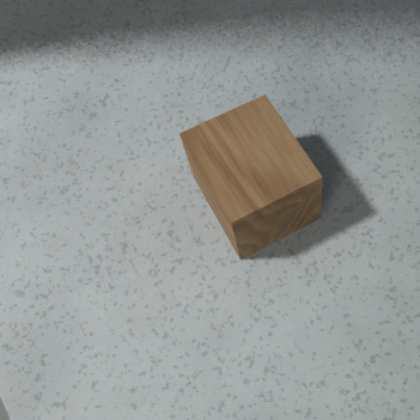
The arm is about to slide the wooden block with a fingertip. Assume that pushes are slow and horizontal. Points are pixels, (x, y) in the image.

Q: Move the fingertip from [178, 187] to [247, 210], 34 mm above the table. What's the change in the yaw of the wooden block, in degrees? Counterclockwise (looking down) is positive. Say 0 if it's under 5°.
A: 27
